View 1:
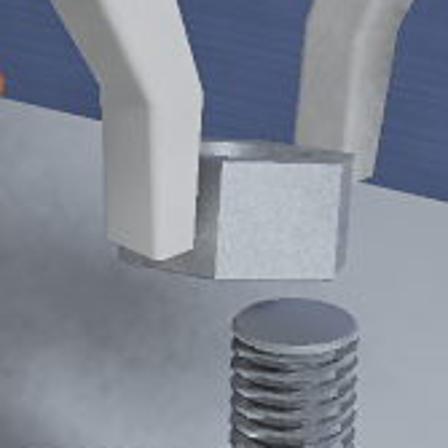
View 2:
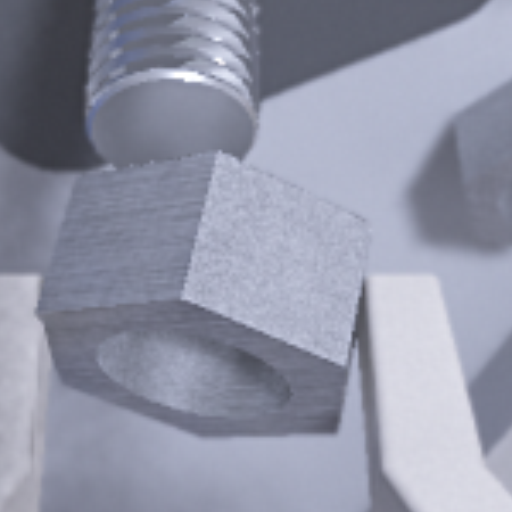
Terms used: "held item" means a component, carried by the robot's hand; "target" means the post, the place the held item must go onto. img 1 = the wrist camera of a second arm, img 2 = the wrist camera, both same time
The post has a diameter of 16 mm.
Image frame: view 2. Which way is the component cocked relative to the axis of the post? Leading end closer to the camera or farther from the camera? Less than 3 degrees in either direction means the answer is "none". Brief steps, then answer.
If it were straight, the component would be seen about 54° from end-on
It's seen about 62° from end-on
Its tail end leans 62 - 54 = 8° farther from the camera, so its leading end points closer to the camera
=> closer
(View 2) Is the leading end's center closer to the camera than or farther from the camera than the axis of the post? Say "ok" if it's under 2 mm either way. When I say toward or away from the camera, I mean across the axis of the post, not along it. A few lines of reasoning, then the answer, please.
View 2: leading end at (225, 239), post at (172, 133)
View 1: leading end at (233, 263), post at (295, 321)
Let g be the gap along the axis, d the offset away from view 2's camera, and s the offset to the right in view 2
s ≈ 4.8 mm
In view 2 it looks 9.4 mm out along the axis: 0.76 g + 0.65 d - 0.02 s = 9.4
In view 1 it looks -7.6 mm across the axis (right is positive): -0.77 d - 0.63 s = -7.6
Solving: g = 7.4 mm, d = 5.9 mm
=> farther
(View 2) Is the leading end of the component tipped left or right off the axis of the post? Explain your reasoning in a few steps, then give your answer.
Leading end at (225, 239)
10 mm back along its center line: (202, 338)
If it were straight, that would be at (226, 334)
The difference has a component of 24.5 px left
At about 11.68 px/mm, that's 24.5 / 11.68 = 2.1 mm
Its tail end leans asin(2.1 / 10) = 12° that way, so its leading end points right
=> right
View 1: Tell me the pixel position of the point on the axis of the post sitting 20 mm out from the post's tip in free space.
(299, 165)
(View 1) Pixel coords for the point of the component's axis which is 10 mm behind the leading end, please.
(239, 180)
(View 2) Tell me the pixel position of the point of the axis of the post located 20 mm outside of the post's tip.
(169, 324)
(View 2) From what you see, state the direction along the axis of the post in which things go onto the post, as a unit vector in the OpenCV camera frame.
[0.00, -0.84, 0.54]
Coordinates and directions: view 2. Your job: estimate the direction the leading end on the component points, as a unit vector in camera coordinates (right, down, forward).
[0.21, -0.88, 0.43]
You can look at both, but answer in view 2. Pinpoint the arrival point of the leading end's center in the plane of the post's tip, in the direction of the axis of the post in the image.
(224, 175)
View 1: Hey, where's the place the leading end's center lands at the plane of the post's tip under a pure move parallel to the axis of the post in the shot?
(233, 319)
